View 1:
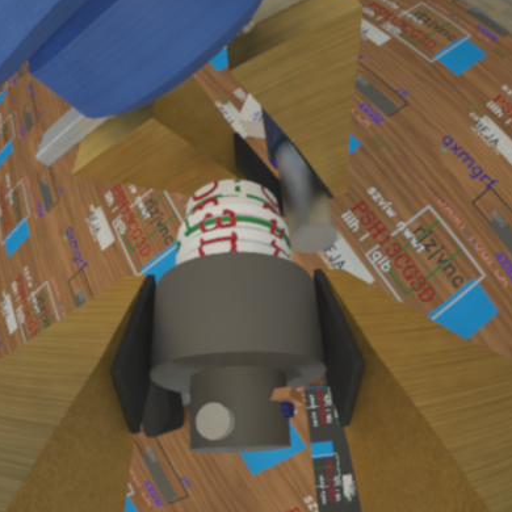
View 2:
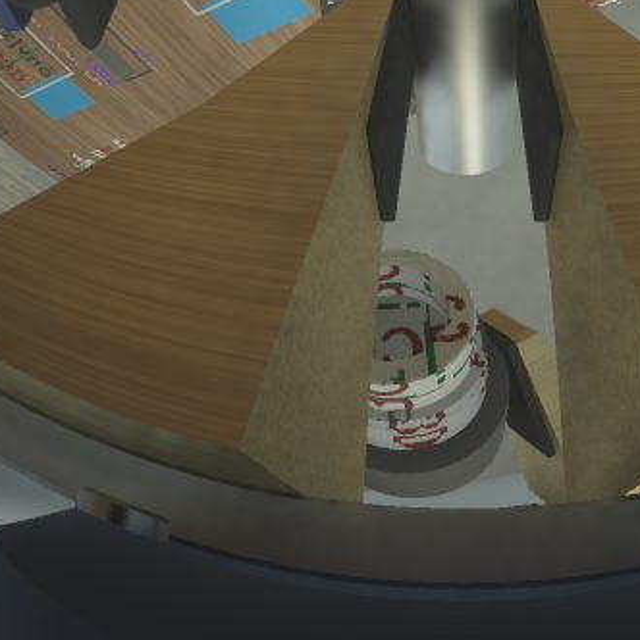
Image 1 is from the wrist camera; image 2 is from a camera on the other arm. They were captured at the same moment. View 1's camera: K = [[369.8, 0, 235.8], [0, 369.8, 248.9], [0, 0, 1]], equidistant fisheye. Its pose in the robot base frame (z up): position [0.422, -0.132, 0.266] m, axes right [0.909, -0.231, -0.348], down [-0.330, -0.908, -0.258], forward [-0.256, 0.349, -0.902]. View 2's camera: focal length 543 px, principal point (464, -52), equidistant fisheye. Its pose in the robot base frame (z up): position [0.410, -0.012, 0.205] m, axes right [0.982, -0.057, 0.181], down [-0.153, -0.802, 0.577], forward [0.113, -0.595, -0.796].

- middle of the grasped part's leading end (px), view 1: (232, 211)
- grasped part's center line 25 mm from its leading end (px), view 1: (235, 296)
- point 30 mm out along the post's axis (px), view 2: (467, 250)
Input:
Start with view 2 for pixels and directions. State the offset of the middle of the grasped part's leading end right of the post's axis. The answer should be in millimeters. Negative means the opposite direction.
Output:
-14
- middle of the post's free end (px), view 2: (465, 143)
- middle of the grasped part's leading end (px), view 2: (387, 310)
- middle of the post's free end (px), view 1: (313, 238)
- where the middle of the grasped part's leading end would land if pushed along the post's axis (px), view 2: (383, 289)
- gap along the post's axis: 6 mm
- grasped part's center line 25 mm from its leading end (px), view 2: (403, 382)
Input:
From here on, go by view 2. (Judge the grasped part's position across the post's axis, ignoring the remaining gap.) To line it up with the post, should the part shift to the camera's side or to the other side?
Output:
the other side
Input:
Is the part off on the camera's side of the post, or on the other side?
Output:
the camera's side
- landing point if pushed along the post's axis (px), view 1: (231, 196)
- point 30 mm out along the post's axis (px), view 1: (328, 324)
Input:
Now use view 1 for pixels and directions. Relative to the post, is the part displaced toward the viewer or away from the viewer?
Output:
Toward the viewer
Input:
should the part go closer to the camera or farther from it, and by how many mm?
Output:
farther from the camera, 25 mm
